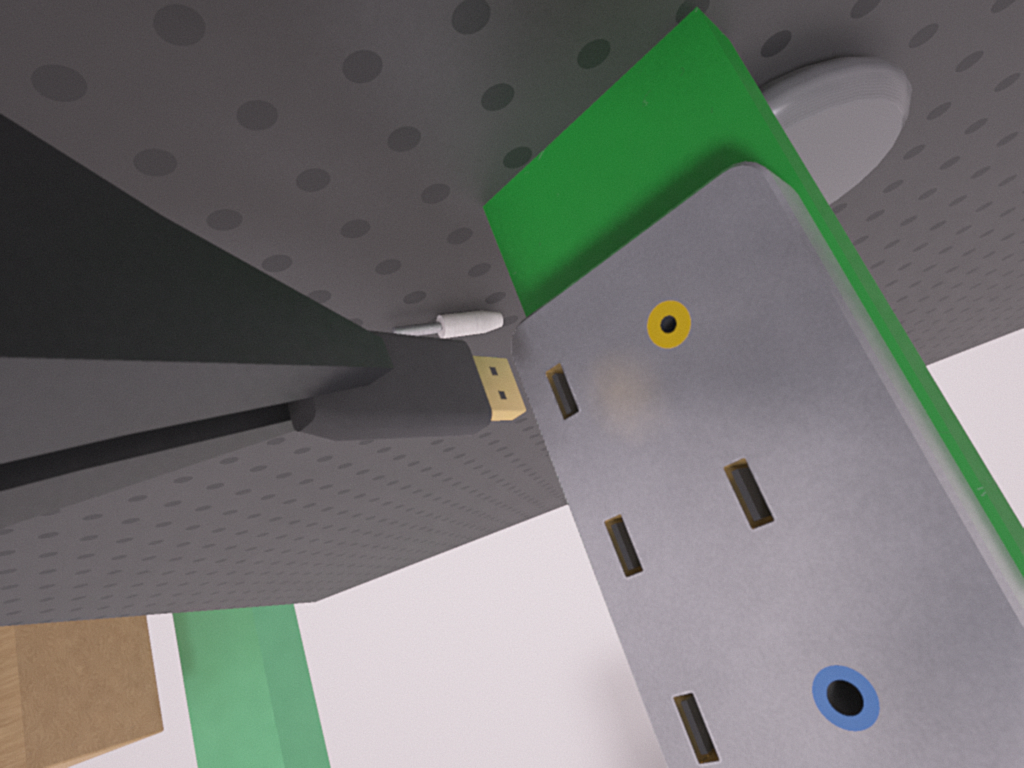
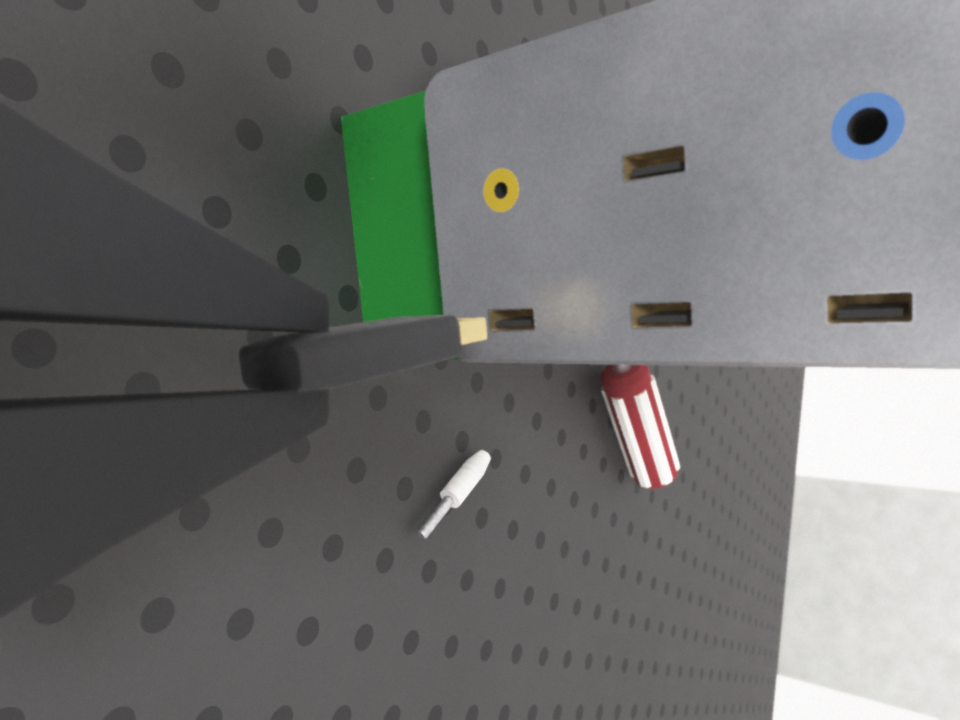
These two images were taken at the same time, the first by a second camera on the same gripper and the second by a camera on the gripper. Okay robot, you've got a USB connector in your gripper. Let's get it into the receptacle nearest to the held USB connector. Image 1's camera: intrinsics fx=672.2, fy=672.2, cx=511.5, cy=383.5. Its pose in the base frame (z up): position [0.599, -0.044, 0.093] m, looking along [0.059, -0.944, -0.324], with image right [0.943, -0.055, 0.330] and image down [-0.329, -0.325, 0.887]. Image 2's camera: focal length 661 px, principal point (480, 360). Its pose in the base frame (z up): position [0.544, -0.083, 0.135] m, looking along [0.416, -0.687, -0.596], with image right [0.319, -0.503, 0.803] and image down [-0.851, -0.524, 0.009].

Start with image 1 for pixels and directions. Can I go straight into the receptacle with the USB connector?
Yes. It's lined up and straight, so guide it straight in.
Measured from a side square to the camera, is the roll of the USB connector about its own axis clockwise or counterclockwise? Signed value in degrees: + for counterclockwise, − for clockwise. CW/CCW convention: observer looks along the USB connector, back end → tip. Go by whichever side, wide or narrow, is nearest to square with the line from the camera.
29
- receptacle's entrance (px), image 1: (562, 391)
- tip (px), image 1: (509, 389)
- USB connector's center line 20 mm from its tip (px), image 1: (436, 386)
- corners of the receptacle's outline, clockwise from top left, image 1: (545, 372), (560, 362), (579, 411), (564, 420)
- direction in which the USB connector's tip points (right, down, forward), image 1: [0.66, 0.03, 0.75]
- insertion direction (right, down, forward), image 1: [0.65, 0.03, 0.76]
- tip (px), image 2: (463, 328)
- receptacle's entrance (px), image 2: (511, 319)
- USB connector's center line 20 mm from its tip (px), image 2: (398, 342)
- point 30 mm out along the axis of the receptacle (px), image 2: (426, 336)
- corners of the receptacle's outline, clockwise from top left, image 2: (488, 310), (533, 308), (534, 329), (490, 330)
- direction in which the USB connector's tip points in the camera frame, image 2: [0.59, -0.16, 0.79]
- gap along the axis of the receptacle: 17.9 mm
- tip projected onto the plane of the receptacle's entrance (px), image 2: (511, 319)
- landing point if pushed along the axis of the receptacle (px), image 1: (562, 391)
